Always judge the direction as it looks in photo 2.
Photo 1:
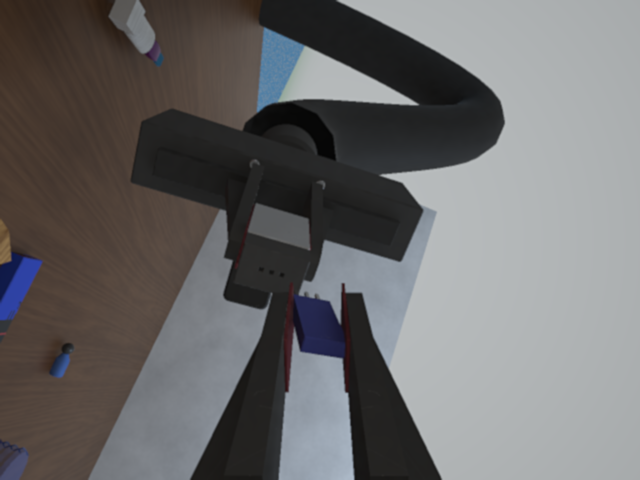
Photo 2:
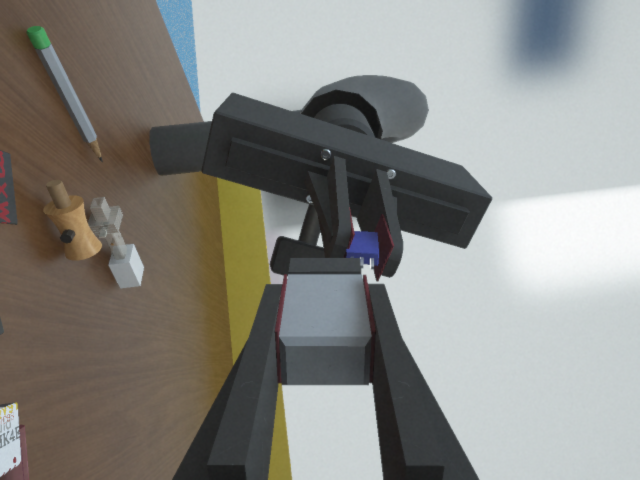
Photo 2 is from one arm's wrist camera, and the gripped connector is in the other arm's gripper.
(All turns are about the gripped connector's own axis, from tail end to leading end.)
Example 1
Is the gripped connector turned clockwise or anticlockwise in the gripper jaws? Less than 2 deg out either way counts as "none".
Anticlockwise
